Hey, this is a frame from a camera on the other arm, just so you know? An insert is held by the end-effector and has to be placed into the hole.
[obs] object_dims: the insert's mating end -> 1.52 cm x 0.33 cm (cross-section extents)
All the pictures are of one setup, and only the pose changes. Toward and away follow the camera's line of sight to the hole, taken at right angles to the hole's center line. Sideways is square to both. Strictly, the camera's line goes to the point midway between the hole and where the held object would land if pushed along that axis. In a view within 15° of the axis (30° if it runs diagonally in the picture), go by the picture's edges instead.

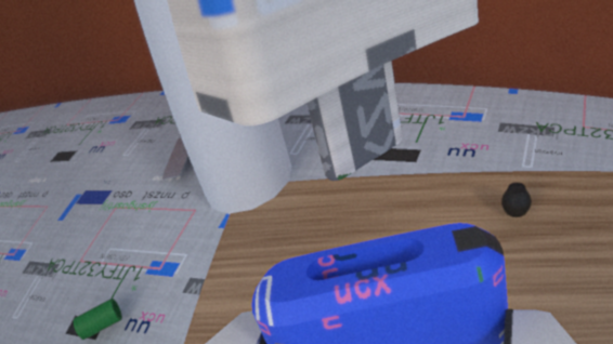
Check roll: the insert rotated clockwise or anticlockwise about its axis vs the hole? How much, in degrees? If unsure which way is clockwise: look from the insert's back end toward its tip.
Anticlockwise, 40°
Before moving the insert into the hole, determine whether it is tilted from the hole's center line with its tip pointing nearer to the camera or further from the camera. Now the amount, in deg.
Further, 2°
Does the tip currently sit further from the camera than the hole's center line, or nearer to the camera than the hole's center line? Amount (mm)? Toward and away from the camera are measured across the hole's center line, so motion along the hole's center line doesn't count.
Further, 13.5 mm
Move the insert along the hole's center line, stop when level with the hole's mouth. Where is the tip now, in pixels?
(376, 206)

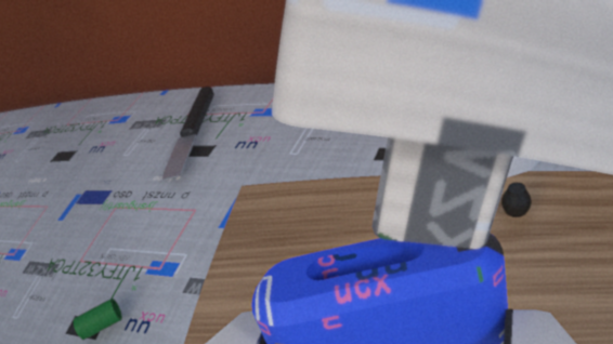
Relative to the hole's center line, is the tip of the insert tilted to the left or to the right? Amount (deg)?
Left, 19°
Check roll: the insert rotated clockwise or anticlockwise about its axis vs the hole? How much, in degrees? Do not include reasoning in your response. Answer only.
Clockwise, 2°
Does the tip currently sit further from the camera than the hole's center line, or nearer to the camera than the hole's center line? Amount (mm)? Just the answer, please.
Nearer, 5.7 mm
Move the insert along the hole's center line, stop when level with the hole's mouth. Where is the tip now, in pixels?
(434, 267)

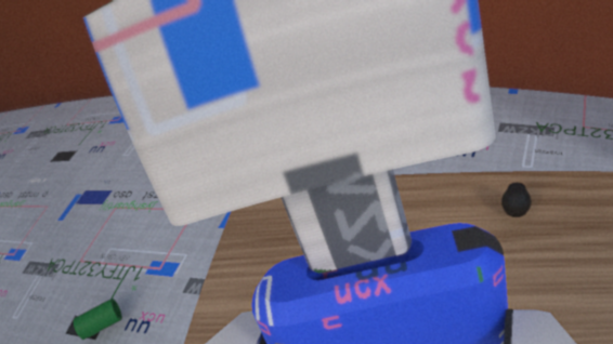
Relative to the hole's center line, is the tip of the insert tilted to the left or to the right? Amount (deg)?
Right, 3°
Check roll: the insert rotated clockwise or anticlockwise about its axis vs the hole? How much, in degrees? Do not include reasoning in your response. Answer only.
Clockwise, 3°
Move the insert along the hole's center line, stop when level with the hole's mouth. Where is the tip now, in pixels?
(361, 259)

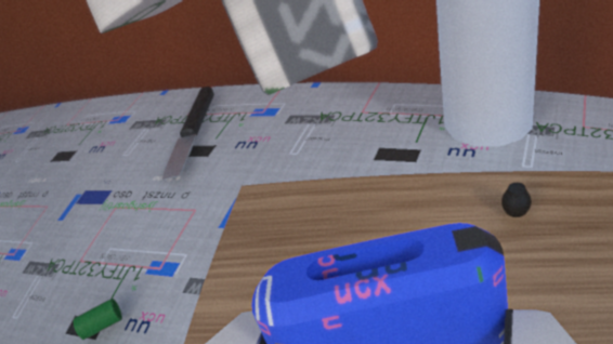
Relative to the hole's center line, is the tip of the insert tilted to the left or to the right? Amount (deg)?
Right, 12°
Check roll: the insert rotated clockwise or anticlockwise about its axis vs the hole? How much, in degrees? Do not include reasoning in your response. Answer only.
Clockwise, 10°
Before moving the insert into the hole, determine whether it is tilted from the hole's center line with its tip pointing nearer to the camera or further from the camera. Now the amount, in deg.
Nearer, 10°
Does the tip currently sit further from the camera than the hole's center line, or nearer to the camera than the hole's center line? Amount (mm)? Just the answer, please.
0.0 mm
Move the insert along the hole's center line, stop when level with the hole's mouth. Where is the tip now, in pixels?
(364, 259)

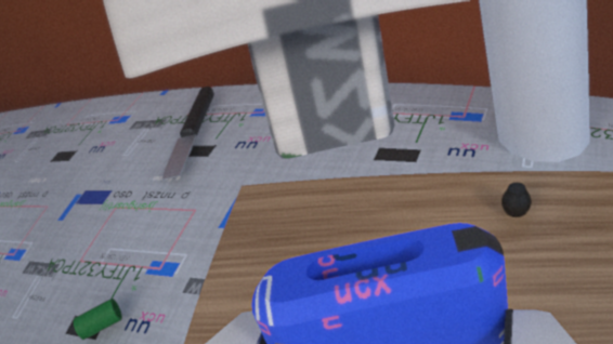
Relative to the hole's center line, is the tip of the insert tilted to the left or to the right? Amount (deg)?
0°
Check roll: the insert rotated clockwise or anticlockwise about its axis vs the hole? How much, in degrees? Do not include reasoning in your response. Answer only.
0°
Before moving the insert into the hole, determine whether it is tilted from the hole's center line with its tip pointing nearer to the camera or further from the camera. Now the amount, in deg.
0°
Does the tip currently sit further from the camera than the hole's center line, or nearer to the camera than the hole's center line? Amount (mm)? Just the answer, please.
0.0 mm
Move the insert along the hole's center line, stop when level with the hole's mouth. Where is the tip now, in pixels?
(364, 259)

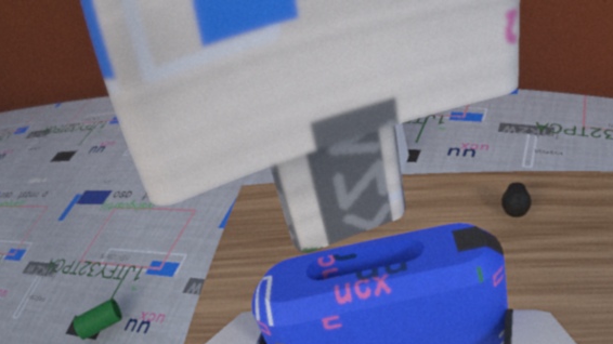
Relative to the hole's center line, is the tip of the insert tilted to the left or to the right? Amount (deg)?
Left, 2°
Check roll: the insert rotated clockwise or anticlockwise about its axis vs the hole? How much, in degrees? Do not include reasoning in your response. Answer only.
Anticlockwise, 17°
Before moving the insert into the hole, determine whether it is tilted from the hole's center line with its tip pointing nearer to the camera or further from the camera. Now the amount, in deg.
Further, 4°
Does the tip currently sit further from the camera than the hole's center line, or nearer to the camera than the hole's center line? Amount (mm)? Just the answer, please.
Nearer, 4.7 mm
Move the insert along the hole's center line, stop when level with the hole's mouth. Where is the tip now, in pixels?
(365, 279)

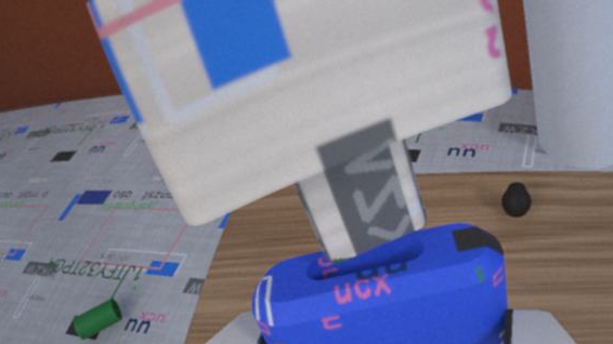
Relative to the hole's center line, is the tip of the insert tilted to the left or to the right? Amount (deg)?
Right, 6°
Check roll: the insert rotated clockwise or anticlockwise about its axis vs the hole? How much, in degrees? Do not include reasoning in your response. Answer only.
Anticlockwise, 11°
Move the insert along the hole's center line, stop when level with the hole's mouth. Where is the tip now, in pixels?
(381, 256)

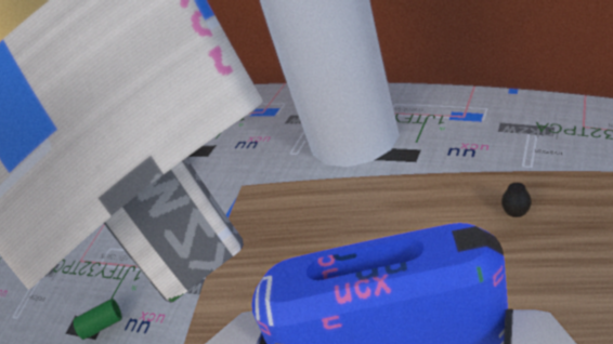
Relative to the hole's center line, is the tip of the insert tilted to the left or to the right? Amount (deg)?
Right, 14°
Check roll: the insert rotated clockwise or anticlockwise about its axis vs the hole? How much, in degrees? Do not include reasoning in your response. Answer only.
Anticlockwise, 18°
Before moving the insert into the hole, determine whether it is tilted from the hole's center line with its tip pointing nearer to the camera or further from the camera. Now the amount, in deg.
Nearer, 11°
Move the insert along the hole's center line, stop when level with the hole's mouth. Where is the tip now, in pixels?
(210, 283)
